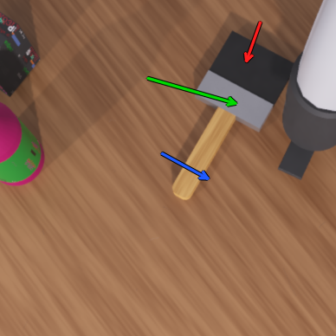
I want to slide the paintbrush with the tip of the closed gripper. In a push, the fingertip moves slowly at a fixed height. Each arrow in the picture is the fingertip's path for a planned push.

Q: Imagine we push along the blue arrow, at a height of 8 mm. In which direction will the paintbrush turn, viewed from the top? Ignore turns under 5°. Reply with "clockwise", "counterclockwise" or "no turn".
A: counterclockwise
